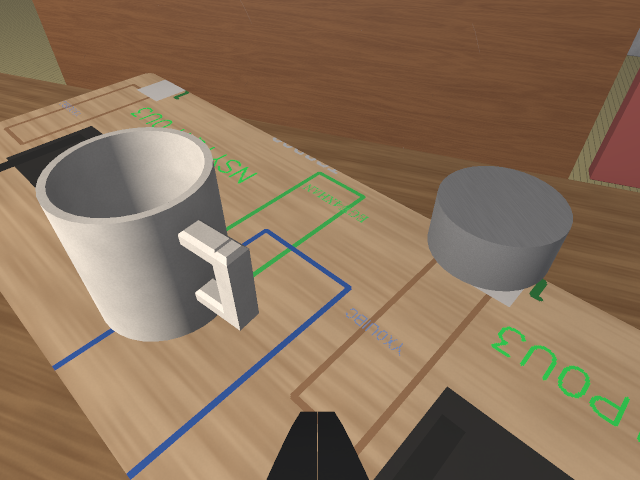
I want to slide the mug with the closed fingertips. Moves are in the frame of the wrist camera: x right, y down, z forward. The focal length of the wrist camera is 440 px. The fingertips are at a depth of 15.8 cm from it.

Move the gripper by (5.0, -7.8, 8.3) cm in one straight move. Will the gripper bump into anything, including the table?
No.

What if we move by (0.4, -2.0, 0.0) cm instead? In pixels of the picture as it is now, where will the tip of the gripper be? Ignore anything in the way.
(327, 370)

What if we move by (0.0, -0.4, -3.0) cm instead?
(316, 454)

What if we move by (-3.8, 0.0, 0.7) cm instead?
(215, 417)
